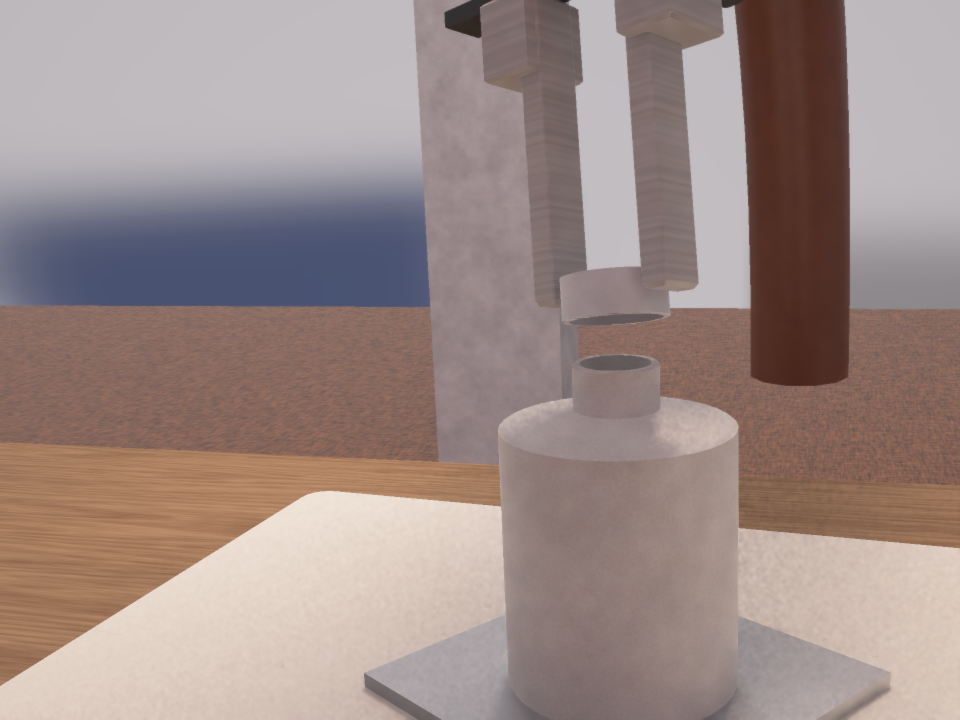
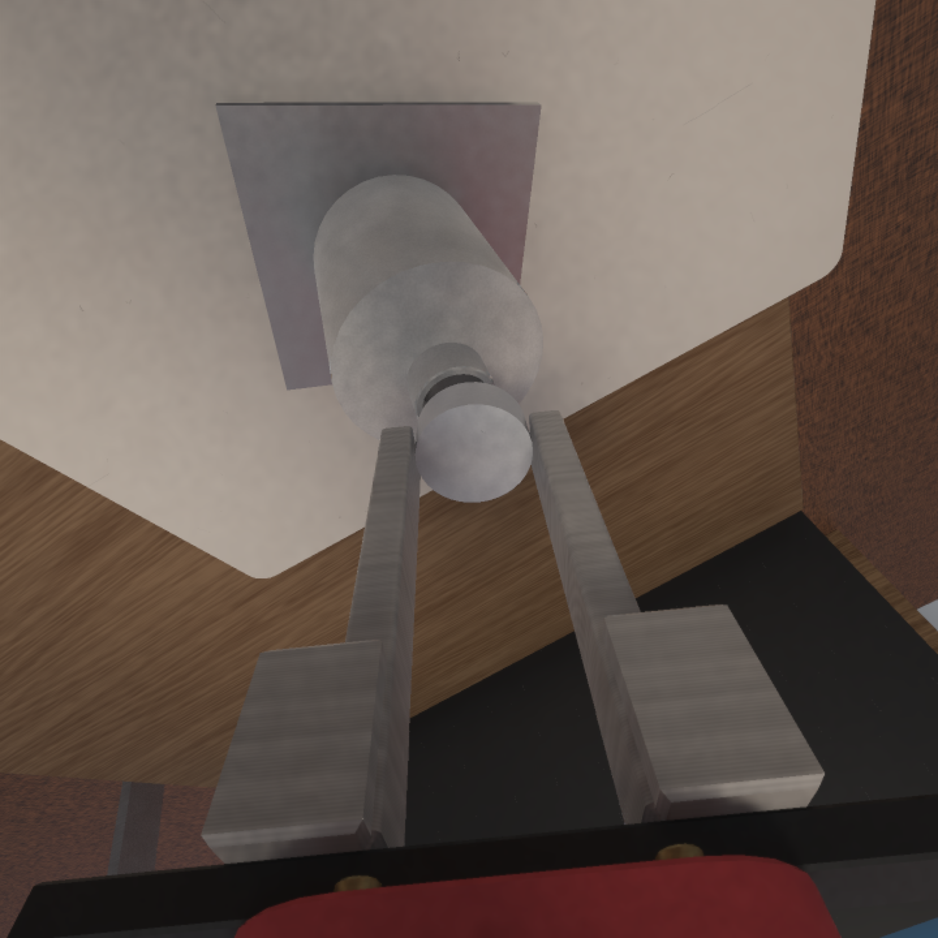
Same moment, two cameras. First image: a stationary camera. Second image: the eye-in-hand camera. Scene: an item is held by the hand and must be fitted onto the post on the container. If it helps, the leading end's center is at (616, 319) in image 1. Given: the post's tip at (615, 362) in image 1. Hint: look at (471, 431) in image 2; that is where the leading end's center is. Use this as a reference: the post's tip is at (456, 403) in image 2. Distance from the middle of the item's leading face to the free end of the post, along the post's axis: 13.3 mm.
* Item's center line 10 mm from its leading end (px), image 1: (614, 286)
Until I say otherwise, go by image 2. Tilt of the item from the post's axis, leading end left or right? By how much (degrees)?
Right, 9°
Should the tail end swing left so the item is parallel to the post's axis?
No
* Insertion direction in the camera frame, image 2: [-0.27, -0.68, 0.68]
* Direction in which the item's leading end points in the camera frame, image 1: [0.06, 1.00, -0.08]
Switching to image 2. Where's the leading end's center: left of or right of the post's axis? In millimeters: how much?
Right, 0.8 mm
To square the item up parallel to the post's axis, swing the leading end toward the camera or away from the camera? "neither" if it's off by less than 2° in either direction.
Toward
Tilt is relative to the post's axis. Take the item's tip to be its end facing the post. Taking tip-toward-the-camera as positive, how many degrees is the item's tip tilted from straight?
-14 degrees
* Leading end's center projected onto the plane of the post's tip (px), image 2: (459, 403)
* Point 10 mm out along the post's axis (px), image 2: (465, 423)
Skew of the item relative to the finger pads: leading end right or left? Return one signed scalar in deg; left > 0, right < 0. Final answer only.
0
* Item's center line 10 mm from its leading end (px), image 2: (473, 449)
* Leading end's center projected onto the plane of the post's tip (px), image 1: (617, 363)
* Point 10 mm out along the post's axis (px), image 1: (614, 330)
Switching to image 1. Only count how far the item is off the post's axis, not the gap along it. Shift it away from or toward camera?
Away
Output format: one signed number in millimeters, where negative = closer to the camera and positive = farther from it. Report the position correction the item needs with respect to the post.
0.9
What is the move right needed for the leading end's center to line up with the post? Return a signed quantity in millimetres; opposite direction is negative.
-0.5
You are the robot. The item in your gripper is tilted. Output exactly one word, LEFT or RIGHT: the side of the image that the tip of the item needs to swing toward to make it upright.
LEFT
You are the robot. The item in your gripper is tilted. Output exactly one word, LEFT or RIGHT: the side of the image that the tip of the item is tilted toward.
RIGHT
